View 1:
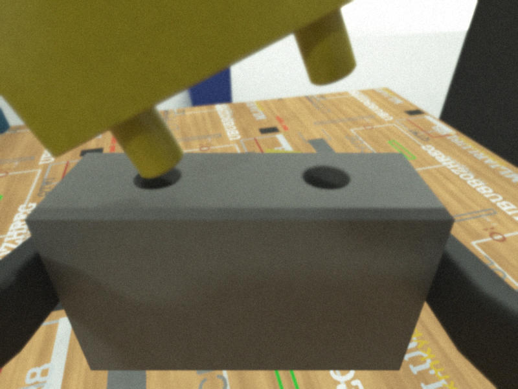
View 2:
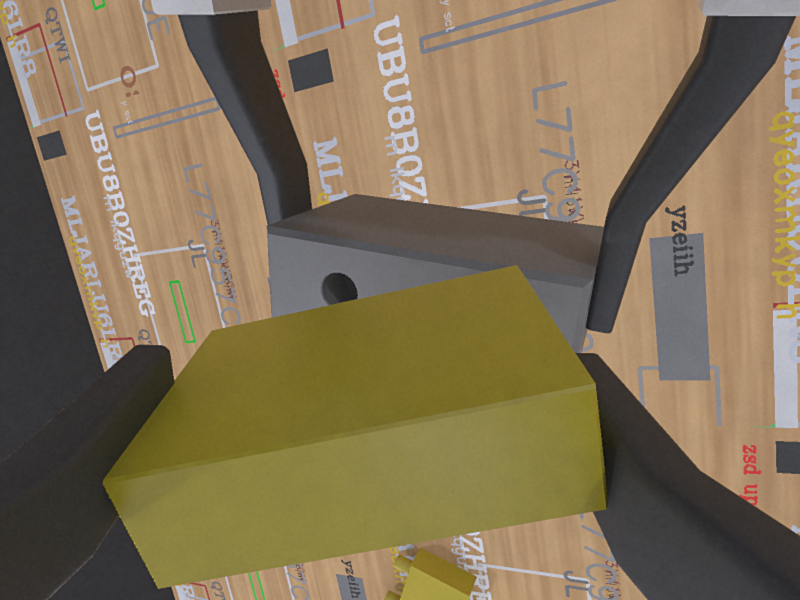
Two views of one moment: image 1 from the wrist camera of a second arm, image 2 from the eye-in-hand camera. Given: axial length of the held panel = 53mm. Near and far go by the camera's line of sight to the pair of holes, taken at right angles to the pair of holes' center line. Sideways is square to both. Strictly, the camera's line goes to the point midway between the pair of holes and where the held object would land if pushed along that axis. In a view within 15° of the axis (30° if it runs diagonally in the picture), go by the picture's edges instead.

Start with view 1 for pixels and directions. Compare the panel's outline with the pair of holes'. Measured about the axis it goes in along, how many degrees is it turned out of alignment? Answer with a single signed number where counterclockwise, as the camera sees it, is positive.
+15 degrees

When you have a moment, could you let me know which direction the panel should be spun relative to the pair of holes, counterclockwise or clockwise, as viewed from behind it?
Clockwise

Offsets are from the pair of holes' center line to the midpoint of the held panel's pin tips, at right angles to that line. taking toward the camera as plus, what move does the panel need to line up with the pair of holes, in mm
-2.3 mm

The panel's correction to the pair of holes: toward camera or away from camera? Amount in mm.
Away from camera, 2.3 mm.

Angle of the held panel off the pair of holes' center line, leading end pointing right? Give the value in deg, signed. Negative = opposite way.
+24

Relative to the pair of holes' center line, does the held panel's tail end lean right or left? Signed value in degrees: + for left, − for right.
+24

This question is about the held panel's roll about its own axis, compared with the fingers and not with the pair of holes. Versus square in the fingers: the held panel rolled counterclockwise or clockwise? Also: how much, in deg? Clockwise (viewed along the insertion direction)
Counterclockwise, 14°
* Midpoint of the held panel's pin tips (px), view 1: (249, 120)
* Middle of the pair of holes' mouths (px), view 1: (241, 176)
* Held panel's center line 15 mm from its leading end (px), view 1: (210, 39)
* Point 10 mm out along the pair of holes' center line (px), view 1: (240, 131)
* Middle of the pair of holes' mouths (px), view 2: (406, 305)
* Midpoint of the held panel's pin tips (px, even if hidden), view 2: (374, 315)
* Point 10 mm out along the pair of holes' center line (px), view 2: (388, 322)
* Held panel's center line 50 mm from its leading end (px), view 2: (359, 479)
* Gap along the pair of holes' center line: 13.0 mm
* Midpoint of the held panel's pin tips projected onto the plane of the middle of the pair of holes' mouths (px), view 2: (399, 295)
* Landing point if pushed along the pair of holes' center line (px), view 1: (250, 182)

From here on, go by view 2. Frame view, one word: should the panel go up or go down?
down

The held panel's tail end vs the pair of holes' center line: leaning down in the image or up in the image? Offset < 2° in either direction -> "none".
Down

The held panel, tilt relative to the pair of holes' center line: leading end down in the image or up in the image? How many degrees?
Up, 17°

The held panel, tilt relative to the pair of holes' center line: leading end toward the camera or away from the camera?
Away

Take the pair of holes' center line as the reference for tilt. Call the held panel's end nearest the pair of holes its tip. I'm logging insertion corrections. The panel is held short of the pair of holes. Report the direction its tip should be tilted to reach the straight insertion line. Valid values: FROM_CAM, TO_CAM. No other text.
TO_CAM
